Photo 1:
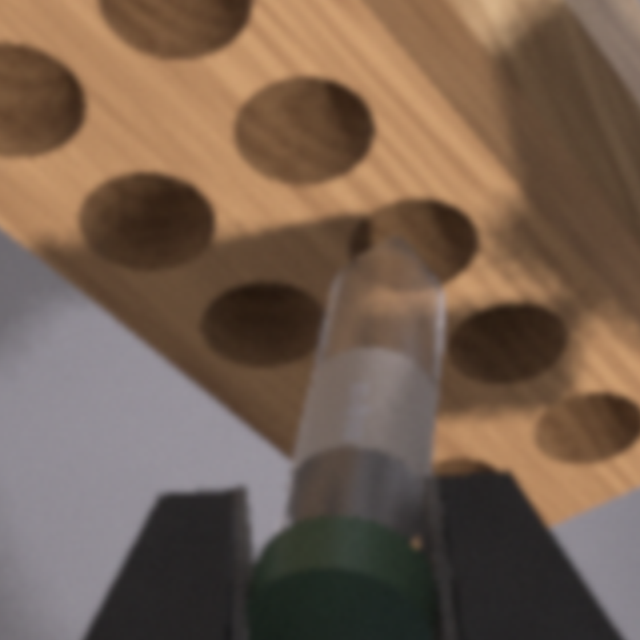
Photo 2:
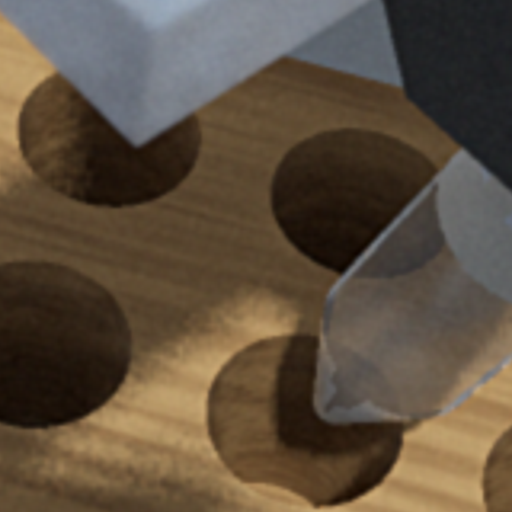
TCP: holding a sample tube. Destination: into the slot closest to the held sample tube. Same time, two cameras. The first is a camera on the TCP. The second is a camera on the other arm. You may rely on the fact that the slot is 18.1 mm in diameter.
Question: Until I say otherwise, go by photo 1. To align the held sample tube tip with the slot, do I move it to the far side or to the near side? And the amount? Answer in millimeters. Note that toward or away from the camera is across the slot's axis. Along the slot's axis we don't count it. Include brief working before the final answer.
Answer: Photo 1: tip at [395, 247], slot at [414, 246]
Photo 2: tip at [332, 405], slot at [305, 418]
Let g be the gap along the axis, d the offset away from photo 1's camera, and s the offset to the right in photo 1
s ≈ -2.5 mm
In photo 1 it looks -0.2 mm out along the axis: 0.71 g + 0.7 d + 0.01 s = -0.2
In photo 2 it looks 1.9 mm across the axis (right is positive): -0.91 d - 0.42 s = 1.9
Solving: g = 0.7 mm, d = -0.9 mm
Final answer: Far side, 0.9 mm

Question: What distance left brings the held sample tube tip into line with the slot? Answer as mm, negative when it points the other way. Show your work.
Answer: Tip at [395, 247], slot at [414, 246]
Gap along the axis ≈ 0.6 mm
Pushed straight in, it lands at [395, 243]
Its miss has a component of 18.0 px left
Scale that way ≈ 7.29 px/mm
Offset = 18.0 / 7.29 = 2.5 mm
Final answer: -2.5

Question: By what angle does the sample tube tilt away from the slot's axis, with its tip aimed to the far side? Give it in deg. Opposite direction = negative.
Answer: 14

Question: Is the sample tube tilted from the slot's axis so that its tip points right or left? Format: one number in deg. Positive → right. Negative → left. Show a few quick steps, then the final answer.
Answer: Tip at [395, 247]
50 mm back along its center line: [355, 511]
If it were straight, that would be at [434, 585]
The difference has a component of 66.9 px left
At about 9.68 px/mm, that's 66.9 / 9.68 = 6.9 mm
Its tail end leans asin(6.9 / 50) = 8° that way, so its tip points right
Final answer: 8
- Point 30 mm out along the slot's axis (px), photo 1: [437, 426]
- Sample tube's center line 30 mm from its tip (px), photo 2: [504, 242]
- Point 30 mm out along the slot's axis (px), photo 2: [371, 222]
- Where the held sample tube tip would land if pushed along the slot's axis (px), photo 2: [330, 409]

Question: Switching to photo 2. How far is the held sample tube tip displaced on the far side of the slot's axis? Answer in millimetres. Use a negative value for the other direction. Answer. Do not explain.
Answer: 1.9

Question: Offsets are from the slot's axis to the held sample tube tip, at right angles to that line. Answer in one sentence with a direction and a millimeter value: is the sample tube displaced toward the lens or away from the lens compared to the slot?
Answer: It is displaced 1.9 mm away from the lens.
